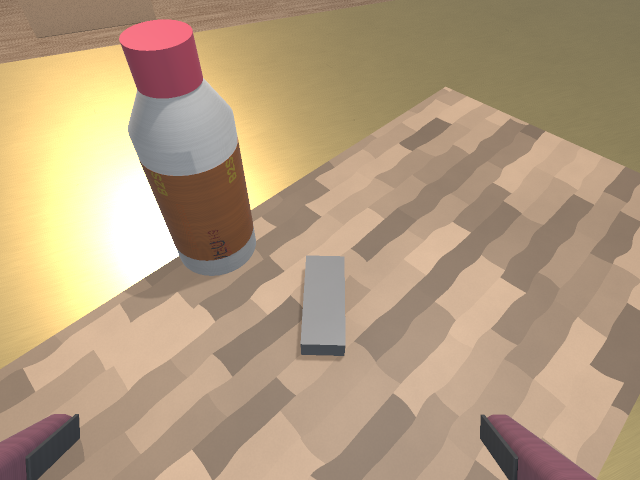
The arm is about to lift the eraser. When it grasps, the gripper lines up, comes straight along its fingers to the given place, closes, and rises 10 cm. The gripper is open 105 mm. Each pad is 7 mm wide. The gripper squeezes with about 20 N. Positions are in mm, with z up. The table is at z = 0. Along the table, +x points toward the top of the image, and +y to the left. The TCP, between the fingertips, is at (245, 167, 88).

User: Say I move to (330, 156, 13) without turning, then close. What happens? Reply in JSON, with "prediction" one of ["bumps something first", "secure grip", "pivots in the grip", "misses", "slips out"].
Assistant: {"prediction": "secure grip"}

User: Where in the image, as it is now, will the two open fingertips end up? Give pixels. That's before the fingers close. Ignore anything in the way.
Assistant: (221, 299) and (418, 299)
